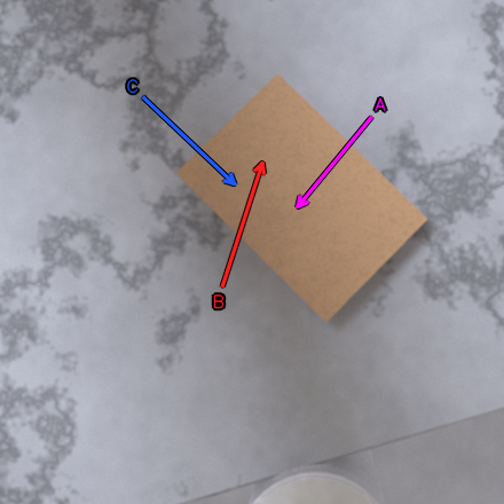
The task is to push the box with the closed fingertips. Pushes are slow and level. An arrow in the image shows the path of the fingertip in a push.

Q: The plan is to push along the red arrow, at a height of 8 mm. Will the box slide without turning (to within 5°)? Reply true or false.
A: false

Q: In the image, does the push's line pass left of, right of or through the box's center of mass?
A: Left of it

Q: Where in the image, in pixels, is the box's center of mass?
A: (302, 199)

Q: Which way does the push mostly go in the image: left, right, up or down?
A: up

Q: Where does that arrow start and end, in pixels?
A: From (222, 286) to (262, 163)
